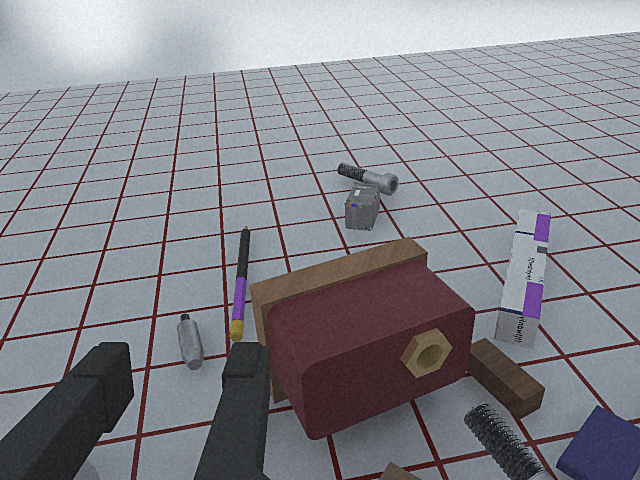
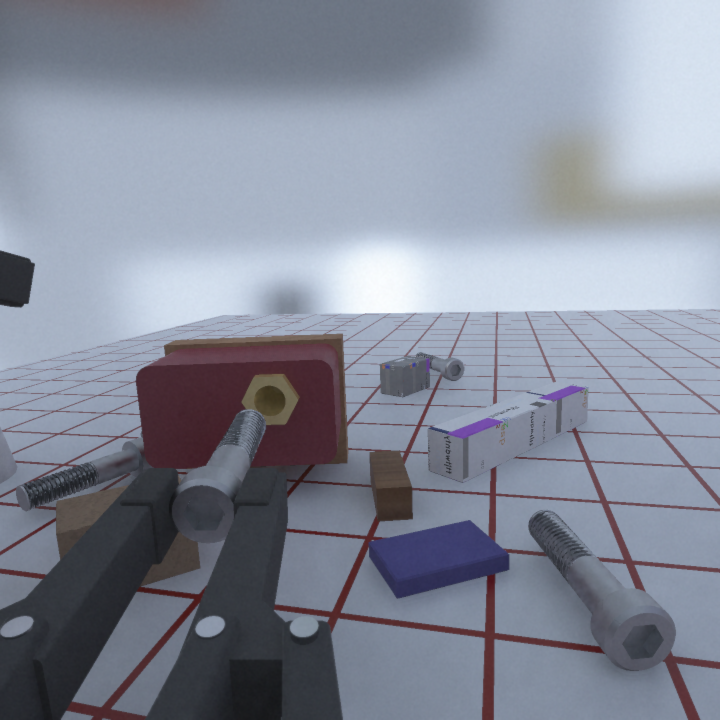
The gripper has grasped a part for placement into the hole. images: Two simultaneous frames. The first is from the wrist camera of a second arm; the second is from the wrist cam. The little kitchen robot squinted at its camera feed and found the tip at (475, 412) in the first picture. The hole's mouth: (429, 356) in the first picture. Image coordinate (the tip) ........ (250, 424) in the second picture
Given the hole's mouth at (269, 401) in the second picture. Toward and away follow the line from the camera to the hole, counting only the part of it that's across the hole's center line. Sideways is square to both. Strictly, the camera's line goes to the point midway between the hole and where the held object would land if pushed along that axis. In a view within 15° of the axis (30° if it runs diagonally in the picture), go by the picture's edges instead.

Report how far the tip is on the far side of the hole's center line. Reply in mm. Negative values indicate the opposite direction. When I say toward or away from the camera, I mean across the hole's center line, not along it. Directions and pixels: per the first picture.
-1.2
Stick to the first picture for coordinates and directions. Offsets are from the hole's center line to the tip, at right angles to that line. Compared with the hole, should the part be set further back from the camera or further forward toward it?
Further back
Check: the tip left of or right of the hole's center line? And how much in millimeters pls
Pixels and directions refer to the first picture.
0.8 mm left
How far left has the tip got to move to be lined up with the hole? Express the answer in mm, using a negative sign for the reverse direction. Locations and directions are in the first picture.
-0.8
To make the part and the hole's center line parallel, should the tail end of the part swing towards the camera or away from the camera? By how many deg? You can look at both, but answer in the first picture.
4 degrees towards
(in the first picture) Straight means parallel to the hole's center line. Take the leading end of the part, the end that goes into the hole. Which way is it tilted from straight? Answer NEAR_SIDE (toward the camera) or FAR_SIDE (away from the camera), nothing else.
NEAR_SIDE
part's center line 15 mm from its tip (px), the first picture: (503, 444)
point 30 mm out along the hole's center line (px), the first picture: (474, 407)
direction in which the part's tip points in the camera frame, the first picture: [-0.42, -0.53, 0.74]
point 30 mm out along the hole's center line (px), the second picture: (255, 423)
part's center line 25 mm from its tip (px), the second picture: (234, 454)
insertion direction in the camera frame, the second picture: [0.01, -0.20, 0.98]
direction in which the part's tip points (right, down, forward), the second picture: [0.00, -0.27, 0.96]
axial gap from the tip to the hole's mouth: 32.3 mm
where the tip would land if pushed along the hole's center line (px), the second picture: (266, 399)
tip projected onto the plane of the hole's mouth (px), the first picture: (427, 356)
